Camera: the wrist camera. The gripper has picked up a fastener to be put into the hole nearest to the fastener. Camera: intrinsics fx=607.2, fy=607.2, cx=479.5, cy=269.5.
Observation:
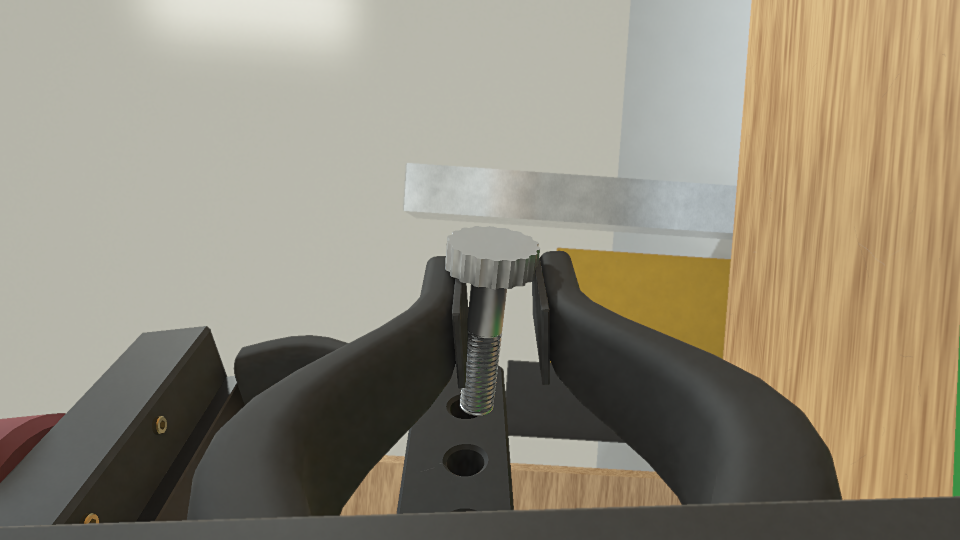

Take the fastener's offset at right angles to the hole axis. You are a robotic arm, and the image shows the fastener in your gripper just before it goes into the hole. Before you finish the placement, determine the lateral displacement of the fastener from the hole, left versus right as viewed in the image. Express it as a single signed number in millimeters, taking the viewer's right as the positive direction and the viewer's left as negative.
+3.0 mm
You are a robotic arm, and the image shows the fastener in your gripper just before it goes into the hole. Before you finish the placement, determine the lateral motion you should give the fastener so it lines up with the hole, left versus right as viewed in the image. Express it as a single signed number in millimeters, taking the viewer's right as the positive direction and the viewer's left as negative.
-3.0 mm
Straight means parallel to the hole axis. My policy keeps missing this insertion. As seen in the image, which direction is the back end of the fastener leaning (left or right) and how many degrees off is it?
Right, 6 degrees
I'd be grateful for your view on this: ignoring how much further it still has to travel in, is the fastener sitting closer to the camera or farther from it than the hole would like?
closer
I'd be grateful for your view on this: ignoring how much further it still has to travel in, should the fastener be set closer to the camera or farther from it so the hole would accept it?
farther
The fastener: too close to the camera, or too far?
Too close
